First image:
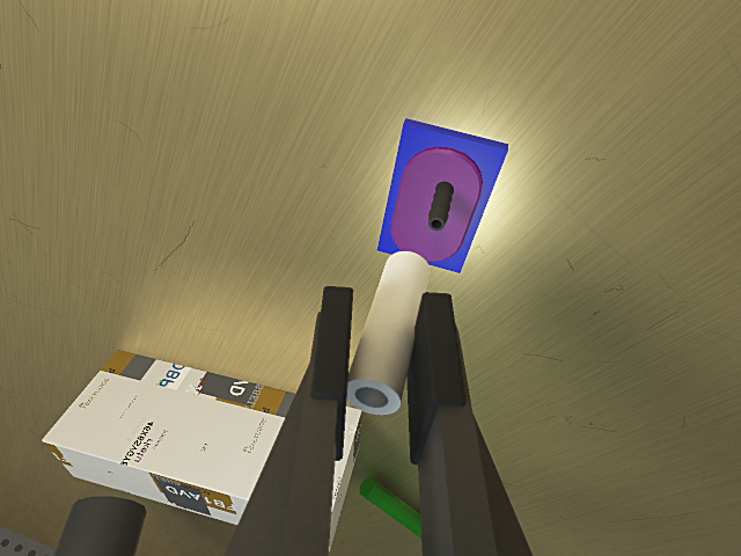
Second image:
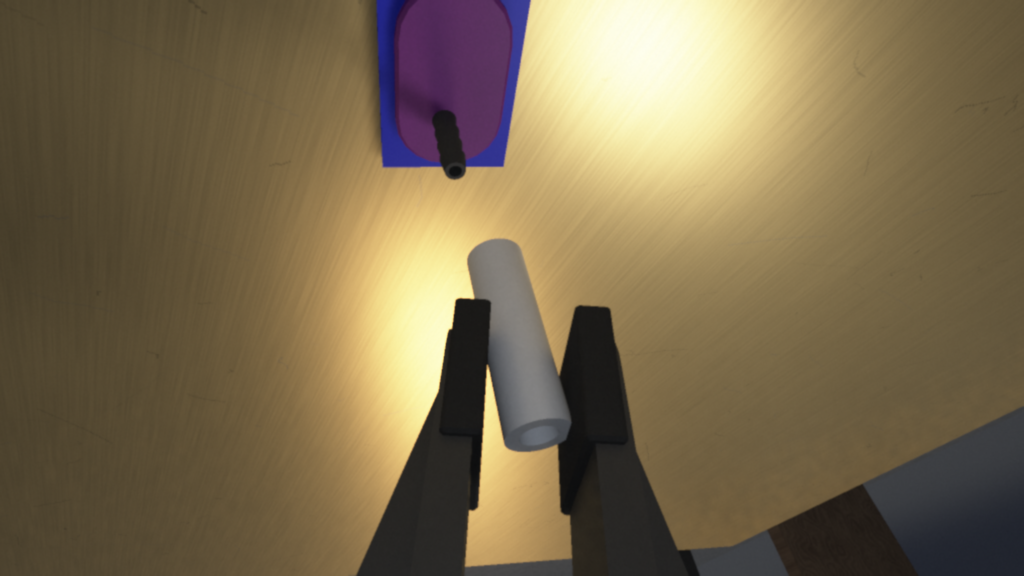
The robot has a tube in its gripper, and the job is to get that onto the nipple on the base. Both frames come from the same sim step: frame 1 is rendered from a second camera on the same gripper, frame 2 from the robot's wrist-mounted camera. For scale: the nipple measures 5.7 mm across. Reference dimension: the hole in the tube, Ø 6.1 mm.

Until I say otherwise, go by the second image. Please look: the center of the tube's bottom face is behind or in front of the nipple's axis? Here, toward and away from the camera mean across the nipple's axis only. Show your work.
The second image: leading end at (494, 257), nipple at (455, 171)
The first image: leading end at (407, 268), nipple at (436, 224)
Let g be the gap along the axis, d the offset away from the second image's camera, and s the offset to the right in the second image
s ≈ 3.6 mm
In the second image it looks 16.8 mm out along the axis: 0.62 g + 0.78 d - 0.02 s = 16.8
In the first image it looks 11.4 mm out along the axis: 0.57 g - 0.8 d + 0.17 s = 11.4
Solving: g = 23.3 mm, d = 3.1 mm
=> Behind
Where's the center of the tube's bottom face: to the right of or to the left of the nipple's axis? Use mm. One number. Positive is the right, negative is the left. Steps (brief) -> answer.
Leading end at (494, 257), nipple at (455, 171)
Gap along the axis ≈ 23.2 mm
Pushed straight on, it lands at (474, 178)
Its miss has a component of 16.9 px to the right
Scale that way ≈ 4.75 px/mm
Offset = 16.9 / 4.75 = 3.6 mm
=> 3.6
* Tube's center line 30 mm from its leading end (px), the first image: (379, 370)
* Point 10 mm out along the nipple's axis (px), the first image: (431, 246)
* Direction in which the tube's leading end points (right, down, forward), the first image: [0.24, -0.65, 0.72]
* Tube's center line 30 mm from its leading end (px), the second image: (529, 398)
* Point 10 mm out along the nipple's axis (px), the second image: (462, 202)
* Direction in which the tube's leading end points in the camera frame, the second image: [-0.20, -0.75, 0.63]
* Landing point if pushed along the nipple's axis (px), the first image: (423, 214)
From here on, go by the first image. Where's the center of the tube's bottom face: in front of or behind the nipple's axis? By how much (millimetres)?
In front, 2.1 mm
